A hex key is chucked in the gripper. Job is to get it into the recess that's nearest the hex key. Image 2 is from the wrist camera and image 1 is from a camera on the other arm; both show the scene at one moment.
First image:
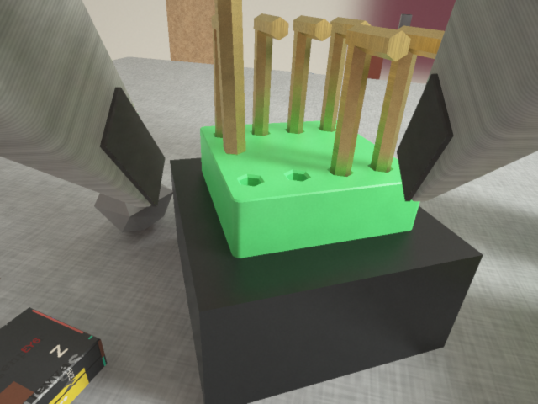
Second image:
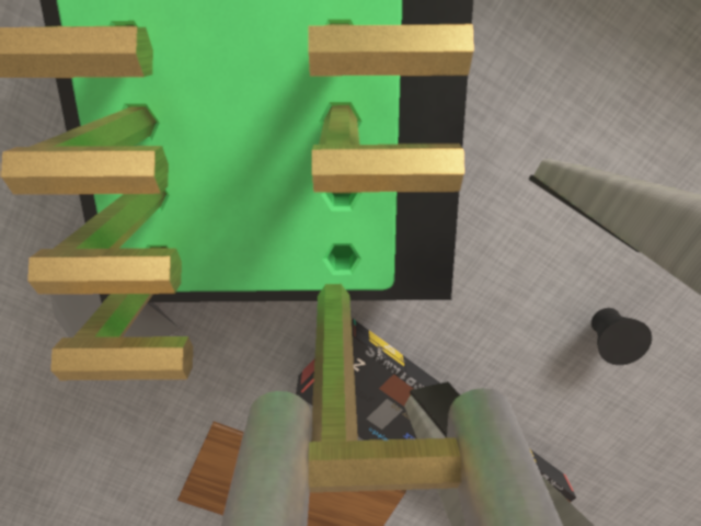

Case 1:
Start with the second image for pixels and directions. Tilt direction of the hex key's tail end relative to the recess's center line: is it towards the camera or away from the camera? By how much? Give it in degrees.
Away, 3°
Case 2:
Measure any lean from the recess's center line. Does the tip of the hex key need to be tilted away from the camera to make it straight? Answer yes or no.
yes
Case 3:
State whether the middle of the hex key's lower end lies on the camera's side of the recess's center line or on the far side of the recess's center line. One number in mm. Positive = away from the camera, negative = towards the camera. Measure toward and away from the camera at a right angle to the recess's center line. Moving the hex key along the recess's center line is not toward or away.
6.2
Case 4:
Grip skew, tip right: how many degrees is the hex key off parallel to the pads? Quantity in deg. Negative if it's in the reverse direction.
-1
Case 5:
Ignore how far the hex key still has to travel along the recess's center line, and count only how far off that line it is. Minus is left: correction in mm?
2.2 mm
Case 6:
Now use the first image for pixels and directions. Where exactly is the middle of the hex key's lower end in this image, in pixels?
(234, 151)
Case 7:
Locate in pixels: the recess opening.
(250, 179)
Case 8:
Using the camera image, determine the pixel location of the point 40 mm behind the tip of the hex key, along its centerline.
(229, 41)
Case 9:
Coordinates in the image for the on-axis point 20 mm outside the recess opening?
(251, 133)
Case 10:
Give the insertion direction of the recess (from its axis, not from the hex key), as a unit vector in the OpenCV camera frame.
[-0.05, 0.87, 0.49]
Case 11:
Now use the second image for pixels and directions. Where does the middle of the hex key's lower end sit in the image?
(333, 294)
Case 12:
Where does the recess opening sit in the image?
(342, 259)
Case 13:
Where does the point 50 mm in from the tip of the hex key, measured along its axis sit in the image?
(334, 411)
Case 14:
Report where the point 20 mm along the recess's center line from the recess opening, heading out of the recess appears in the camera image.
(341, 287)
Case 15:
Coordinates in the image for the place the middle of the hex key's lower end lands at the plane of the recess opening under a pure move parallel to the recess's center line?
(334, 277)
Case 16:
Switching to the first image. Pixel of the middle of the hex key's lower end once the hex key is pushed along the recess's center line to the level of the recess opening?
(234, 178)
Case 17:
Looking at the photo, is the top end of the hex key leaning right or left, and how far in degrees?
Left, 2°
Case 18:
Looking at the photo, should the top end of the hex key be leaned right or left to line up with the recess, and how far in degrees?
Right, 2°
